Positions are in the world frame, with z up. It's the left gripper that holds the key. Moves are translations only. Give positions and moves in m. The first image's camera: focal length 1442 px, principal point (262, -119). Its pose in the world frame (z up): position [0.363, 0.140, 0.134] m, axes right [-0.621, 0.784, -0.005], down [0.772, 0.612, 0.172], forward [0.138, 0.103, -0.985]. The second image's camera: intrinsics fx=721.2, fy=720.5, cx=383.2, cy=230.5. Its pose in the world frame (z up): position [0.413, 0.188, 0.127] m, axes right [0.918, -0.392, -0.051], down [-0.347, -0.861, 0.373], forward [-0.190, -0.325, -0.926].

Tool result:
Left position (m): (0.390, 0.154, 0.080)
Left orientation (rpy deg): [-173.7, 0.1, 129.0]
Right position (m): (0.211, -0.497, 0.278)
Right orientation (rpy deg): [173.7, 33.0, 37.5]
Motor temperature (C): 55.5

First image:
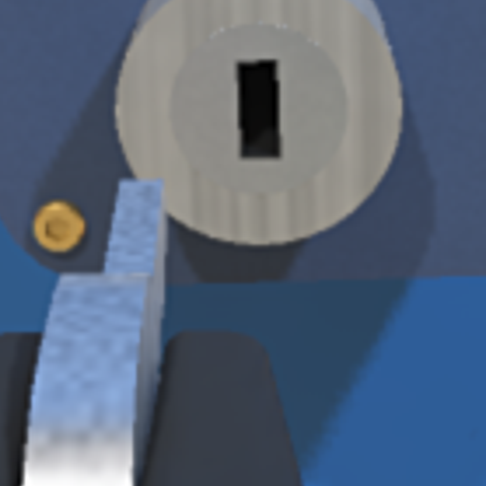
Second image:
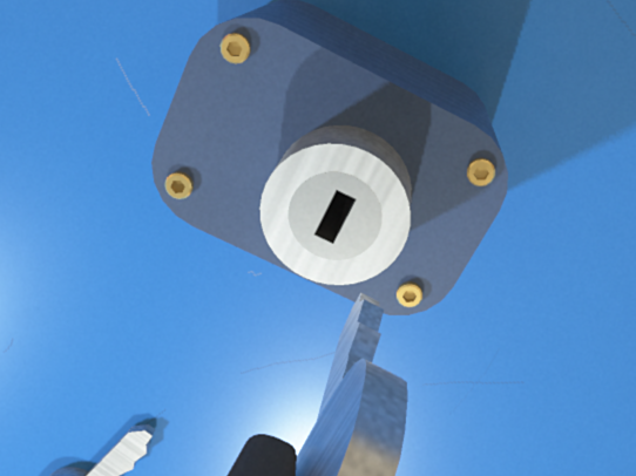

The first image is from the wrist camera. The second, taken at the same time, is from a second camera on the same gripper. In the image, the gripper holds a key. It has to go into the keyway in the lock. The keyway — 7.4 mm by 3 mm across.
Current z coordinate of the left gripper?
0.080
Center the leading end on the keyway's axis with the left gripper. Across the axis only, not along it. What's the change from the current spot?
(-0.004, 0.005, 0.000)
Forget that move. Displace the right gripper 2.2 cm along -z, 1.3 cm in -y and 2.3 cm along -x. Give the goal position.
(0.188, -0.510, 0.256)
